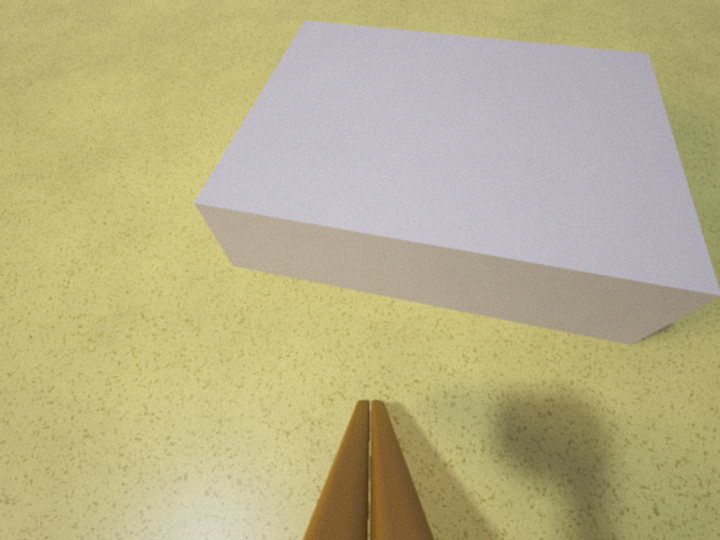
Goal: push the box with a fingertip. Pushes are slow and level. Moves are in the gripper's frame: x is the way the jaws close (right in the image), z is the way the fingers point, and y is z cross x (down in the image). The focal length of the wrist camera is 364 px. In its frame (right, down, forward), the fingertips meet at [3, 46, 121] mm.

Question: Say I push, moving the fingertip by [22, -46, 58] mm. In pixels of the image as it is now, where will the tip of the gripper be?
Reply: [424, 229]

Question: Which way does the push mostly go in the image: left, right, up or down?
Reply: up

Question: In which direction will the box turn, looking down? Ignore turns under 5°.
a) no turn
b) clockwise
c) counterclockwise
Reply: a

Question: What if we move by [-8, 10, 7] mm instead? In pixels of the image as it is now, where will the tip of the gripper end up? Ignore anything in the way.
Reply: [348, 415]

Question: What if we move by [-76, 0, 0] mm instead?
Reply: [145, 401]

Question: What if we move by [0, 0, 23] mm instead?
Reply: [370, 365]

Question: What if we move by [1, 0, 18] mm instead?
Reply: [372, 375]
